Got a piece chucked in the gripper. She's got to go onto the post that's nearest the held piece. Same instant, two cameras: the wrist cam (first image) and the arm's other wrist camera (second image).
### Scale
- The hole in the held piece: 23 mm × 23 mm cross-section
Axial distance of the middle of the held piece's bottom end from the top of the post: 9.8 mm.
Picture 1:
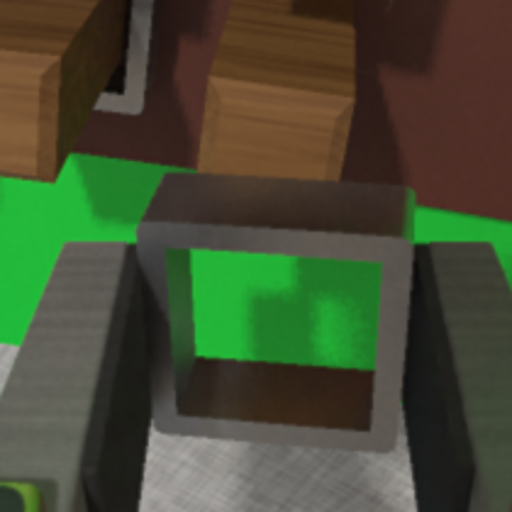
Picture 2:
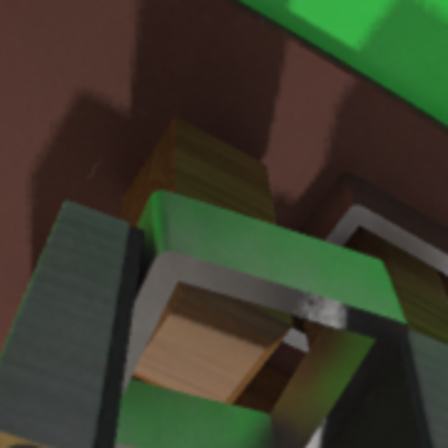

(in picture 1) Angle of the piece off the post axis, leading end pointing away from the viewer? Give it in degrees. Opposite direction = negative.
0.1

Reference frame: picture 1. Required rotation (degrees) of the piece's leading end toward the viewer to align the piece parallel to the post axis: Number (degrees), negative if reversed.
0.1

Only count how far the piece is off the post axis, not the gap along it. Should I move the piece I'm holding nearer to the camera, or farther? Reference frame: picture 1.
I should move it nearer.

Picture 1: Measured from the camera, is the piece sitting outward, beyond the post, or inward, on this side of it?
Outward

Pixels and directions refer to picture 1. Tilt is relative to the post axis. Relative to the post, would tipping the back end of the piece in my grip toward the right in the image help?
Yes

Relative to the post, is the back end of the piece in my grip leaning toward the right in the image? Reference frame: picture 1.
No

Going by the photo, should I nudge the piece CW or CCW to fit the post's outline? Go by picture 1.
Nudge it 8.2° CW.
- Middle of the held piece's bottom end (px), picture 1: (286, 285)
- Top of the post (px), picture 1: (270, 159)
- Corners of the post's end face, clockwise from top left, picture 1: (221, 100), (335, 117), (317, 216), (208, 199)
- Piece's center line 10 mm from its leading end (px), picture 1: (275, 333)
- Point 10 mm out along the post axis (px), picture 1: (265, 197)
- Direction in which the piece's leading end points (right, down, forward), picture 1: [0.13, -0.59, 0.79]
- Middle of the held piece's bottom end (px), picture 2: (223, 323)
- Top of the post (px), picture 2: (201, 355)
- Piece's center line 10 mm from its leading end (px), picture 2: (233, 377)
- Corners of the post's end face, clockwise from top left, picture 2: (182, 295), (273, 339), (218, 409), (130, 370)
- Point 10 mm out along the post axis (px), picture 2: (203, 403)
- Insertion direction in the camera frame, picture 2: [-0.05, -0.63, 0.77]
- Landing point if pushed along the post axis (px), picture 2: (220, 278)
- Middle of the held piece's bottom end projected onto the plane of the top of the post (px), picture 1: (290, 244)
